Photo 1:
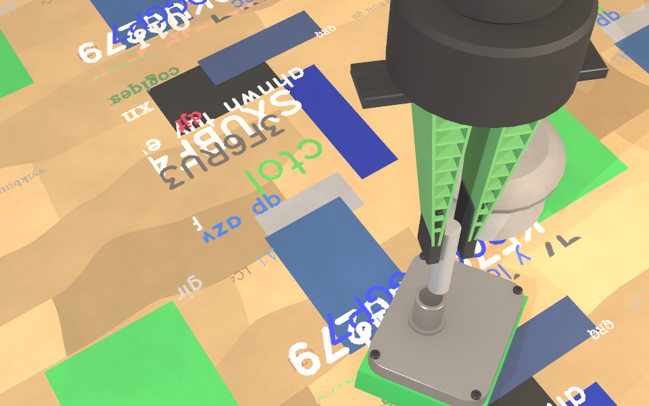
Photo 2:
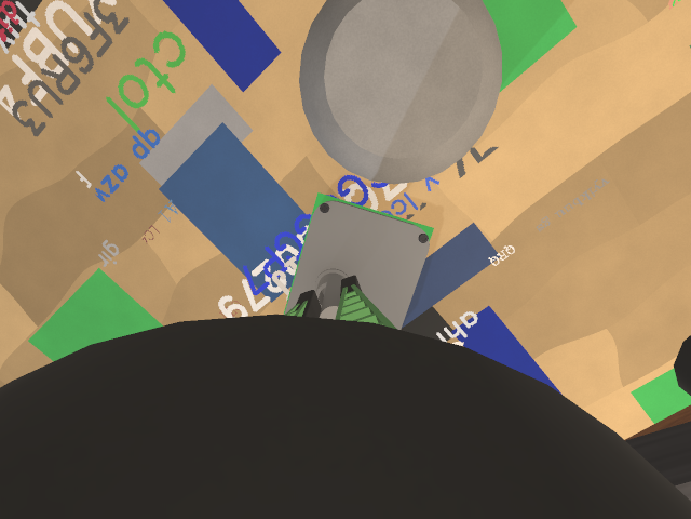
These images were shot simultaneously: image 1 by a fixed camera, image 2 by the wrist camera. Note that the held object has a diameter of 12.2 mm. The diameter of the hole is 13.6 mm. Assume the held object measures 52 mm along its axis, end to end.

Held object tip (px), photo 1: (438, 286)
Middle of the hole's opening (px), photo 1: (430, 296)
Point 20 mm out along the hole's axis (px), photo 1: (434, 274)
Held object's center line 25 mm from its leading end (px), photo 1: (443, 258)
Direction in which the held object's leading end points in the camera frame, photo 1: [-0.02, 0.66, 0.75]
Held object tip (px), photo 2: (337, 285)
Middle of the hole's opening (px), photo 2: (331, 298)
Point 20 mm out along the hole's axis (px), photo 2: (329, 310)
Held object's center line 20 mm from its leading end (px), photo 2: (336, 297)
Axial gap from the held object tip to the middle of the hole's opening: 1.2 mm
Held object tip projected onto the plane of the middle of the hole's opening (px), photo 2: (338, 285)
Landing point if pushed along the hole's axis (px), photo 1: (437, 287)
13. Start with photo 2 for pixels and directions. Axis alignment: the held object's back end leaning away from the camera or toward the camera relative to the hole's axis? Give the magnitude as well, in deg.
0°
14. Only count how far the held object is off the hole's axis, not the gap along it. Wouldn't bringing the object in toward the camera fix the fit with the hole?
No
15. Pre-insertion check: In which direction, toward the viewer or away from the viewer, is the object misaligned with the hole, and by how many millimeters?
Toward the viewer, 7.4 mm
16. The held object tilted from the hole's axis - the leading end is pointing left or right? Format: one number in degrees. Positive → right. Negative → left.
0
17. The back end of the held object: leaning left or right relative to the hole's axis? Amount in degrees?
0°
